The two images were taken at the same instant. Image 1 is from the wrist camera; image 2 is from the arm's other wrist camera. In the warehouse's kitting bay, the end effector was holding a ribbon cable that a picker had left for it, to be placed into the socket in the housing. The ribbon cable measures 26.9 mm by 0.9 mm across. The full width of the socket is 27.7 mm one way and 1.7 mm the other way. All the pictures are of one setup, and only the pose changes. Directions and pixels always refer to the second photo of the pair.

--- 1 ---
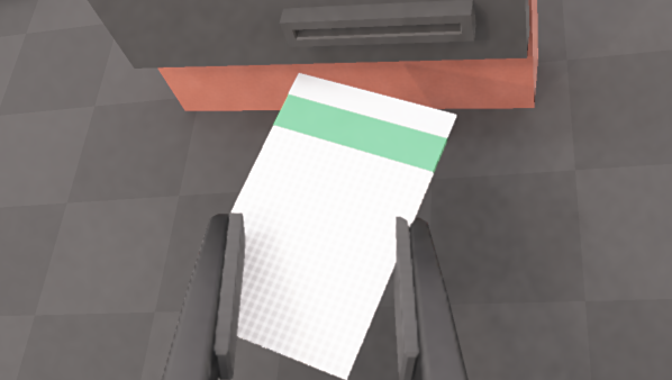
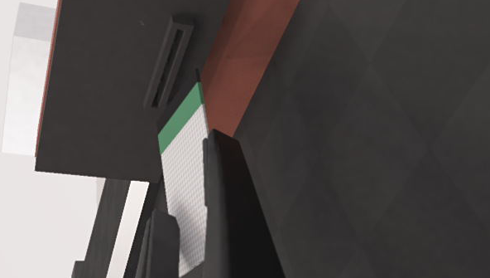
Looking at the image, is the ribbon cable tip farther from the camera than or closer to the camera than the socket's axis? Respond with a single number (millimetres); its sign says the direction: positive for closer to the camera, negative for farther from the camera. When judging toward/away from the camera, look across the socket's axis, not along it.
1.5

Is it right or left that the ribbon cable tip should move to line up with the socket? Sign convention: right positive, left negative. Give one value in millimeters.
-1.3

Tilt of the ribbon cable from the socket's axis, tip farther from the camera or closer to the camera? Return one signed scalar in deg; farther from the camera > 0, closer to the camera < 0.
-16.4

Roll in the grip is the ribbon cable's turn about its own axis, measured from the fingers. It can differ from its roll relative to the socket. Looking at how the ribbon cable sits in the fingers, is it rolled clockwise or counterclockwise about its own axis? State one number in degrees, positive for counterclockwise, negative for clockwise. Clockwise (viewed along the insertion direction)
14.4
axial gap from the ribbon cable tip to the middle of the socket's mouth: 12.5 mm

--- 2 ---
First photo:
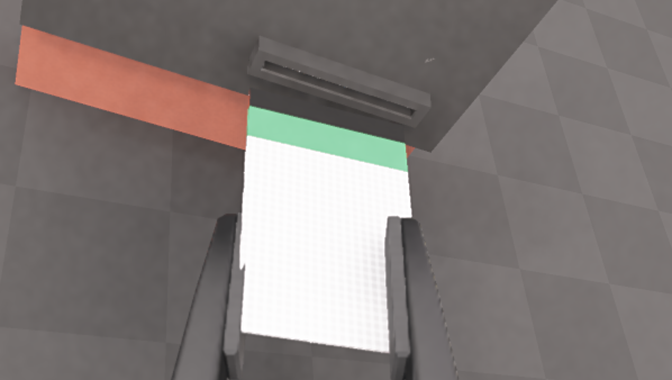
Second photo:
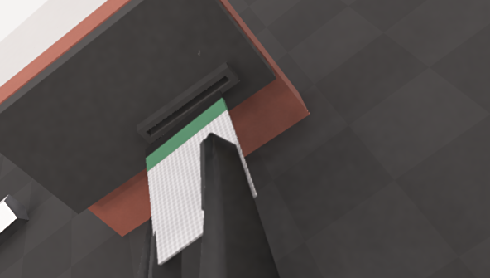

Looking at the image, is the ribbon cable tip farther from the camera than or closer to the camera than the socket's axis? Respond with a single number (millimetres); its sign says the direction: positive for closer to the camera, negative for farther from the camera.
-1.2

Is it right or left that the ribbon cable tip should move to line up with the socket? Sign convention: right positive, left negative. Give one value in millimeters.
2.0

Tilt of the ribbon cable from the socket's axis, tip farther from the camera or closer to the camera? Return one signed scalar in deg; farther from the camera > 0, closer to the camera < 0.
0.9

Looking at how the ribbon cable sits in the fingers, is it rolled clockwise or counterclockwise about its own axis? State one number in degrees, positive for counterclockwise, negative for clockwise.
-19.1
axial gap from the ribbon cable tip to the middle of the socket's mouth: 5.0 mm

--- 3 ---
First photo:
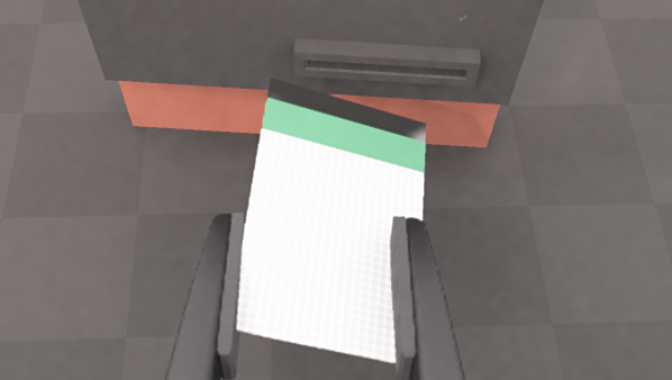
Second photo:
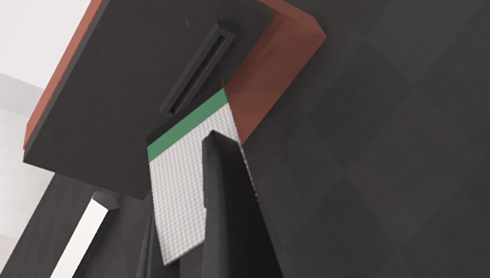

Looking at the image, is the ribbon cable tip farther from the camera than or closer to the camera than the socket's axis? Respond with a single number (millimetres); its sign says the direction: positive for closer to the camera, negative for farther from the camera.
-2.8

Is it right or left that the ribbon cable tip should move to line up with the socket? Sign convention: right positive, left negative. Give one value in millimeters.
5.7

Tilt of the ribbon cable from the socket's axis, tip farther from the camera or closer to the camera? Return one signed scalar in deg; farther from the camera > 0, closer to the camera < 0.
-2.2

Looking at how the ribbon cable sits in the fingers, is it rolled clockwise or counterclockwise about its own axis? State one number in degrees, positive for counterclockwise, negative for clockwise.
-16.9
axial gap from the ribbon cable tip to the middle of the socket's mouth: 9.8 mm

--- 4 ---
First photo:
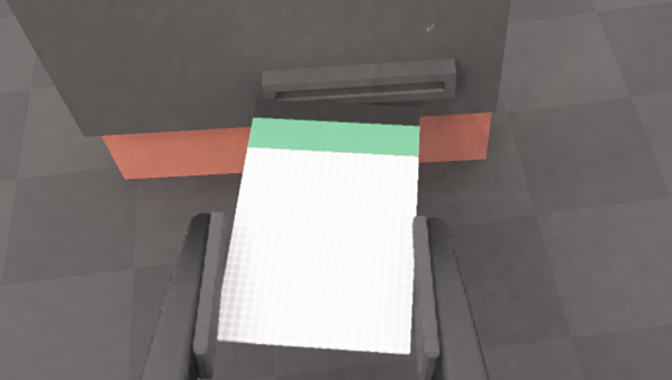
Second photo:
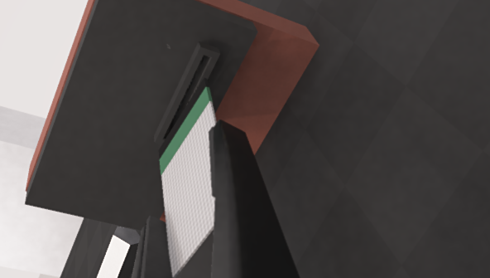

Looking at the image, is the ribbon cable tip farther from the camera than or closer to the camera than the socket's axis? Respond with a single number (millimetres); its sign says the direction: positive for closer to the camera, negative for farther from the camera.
-2.9

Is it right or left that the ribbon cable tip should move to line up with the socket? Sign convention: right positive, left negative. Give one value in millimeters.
2.1

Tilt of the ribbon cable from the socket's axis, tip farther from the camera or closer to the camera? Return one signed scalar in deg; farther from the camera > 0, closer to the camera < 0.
-5.1

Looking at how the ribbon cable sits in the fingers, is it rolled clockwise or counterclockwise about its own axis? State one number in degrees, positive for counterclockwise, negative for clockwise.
3.5
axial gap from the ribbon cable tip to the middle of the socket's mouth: 2.8 mm
